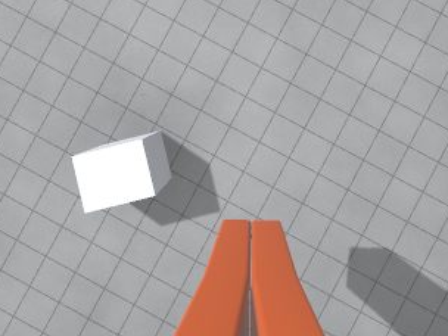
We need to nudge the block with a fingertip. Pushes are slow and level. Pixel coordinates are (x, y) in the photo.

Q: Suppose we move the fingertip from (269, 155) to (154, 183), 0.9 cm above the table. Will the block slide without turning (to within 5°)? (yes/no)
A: no
